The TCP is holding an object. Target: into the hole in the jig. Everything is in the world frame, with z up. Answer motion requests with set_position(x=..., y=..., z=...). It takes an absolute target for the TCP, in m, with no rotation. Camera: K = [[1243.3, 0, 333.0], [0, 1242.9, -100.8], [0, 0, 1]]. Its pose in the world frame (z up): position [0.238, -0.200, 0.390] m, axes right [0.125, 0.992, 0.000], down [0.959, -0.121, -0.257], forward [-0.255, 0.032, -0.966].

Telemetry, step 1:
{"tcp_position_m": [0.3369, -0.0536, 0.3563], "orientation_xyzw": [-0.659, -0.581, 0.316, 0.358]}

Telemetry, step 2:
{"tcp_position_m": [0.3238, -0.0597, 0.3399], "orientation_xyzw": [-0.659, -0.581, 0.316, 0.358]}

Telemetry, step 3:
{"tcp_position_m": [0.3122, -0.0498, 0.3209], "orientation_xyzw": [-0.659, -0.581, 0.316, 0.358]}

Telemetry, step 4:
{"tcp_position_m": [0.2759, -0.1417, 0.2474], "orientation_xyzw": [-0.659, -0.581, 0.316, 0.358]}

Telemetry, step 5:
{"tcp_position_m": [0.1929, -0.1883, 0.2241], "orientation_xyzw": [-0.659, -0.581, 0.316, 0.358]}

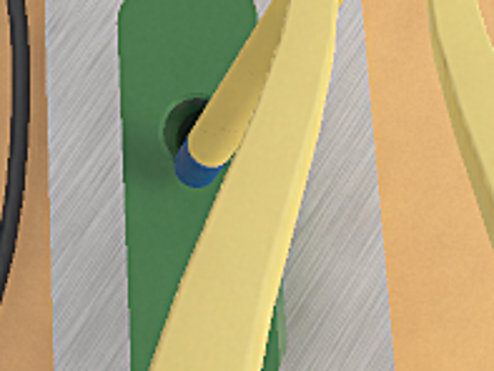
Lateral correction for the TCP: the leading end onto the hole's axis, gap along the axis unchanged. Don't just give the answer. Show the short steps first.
Now at [0.1929, -0.1883, 0.2241]
Move by [-0.0082, 0.0002, 0.0000]
x: 0.1929 - 0.0082 = 0.1847
y: -0.1883 + 0.0002 = -0.1881
z: 0.2241 + 0.0000 = 0.2241
Answer: set_position(x=0.1847, y=-0.1881, z=0.2241)
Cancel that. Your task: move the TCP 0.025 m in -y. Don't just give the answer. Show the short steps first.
Now at [0.1929, -0.1883, 0.2241]
Move by [0.0000, -0.0250, 0.0000]
x: 0.1929 + 0.0000 = 0.1929
y: -0.1883 - 0.0250 = -0.2133
z: 0.2241 + 0.0000 = 0.2241
Answer: set_position(x=0.1929, y=-0.2133, z=0.2241)
